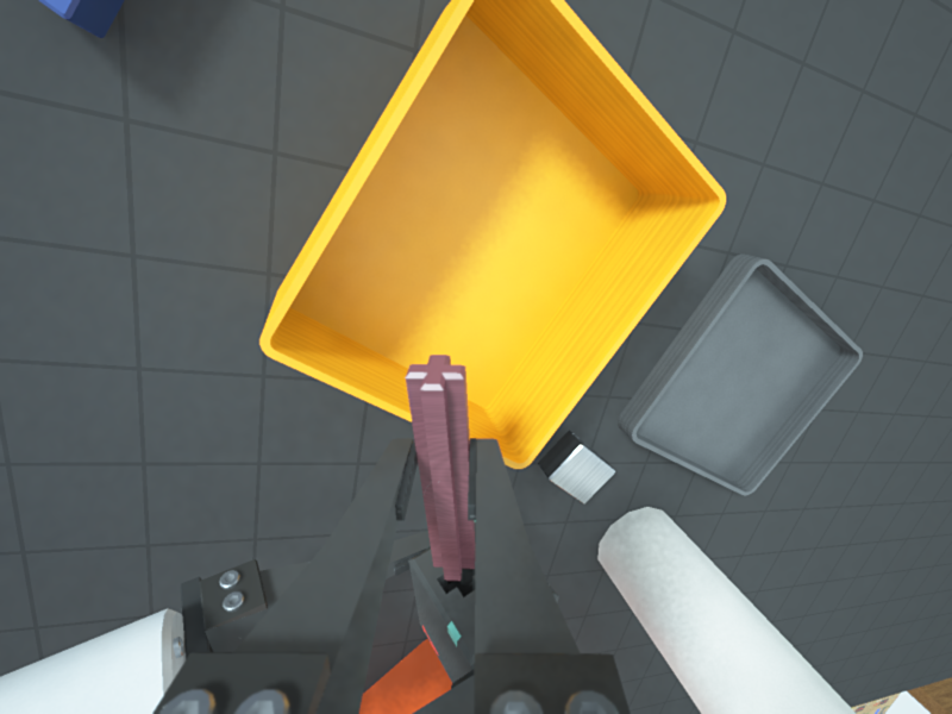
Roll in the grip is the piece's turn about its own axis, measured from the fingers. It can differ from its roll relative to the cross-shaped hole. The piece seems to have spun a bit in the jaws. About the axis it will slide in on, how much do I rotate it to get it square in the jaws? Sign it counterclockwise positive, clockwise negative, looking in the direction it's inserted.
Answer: 4°

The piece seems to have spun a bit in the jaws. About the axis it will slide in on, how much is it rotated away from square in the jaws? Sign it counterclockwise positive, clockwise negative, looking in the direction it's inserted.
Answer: -4°

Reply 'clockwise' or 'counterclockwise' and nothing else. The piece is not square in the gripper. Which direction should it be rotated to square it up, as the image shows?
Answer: counterclockwise

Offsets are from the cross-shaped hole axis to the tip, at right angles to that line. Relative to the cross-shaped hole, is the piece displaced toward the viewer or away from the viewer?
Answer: Away from the viewer

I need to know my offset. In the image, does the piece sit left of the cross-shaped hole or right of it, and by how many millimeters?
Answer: Left of it, 1.4 mm

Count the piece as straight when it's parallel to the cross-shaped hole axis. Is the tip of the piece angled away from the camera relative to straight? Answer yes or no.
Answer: no

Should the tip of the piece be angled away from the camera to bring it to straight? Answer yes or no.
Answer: yes
